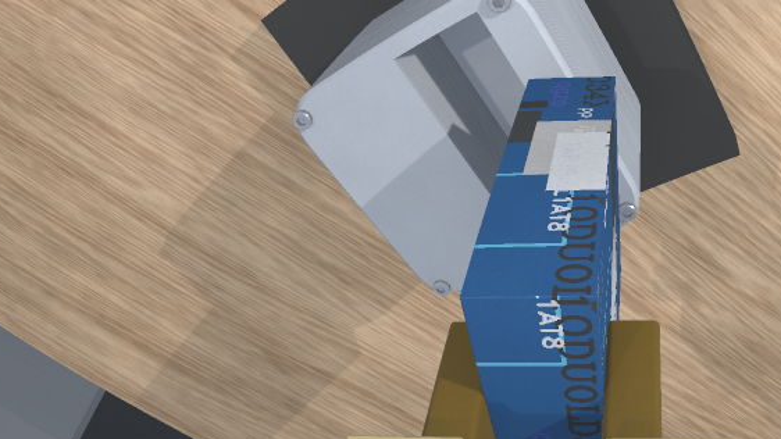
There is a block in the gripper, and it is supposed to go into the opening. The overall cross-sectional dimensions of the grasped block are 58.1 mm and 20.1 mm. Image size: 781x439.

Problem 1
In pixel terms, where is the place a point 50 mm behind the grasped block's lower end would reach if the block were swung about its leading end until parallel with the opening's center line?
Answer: (560, 314)

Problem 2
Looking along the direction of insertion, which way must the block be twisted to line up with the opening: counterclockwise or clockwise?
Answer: counterclockwise

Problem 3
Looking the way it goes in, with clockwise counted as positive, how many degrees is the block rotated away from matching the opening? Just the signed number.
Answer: +24.9

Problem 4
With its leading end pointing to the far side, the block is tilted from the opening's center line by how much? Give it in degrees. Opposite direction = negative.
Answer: 0.0

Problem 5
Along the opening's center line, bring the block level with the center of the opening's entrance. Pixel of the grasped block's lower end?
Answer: (580, 167)

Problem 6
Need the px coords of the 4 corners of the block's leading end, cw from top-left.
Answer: (528, 78), (615, 76), (620, 268), (549, 269)

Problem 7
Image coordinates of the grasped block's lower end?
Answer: (578, 181)

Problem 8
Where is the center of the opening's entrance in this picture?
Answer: (500, 134)

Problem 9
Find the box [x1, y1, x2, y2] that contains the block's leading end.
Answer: [528, 76, 620, 269]

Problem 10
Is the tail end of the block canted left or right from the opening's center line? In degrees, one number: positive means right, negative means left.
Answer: 0.0

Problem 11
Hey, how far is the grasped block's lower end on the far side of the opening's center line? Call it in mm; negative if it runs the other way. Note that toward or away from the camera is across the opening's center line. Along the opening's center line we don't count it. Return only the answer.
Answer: 5

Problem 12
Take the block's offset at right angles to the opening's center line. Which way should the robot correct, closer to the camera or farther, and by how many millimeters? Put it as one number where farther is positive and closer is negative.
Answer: -5 mm

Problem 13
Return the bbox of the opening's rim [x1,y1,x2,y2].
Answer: [393, 11, 599, 238]
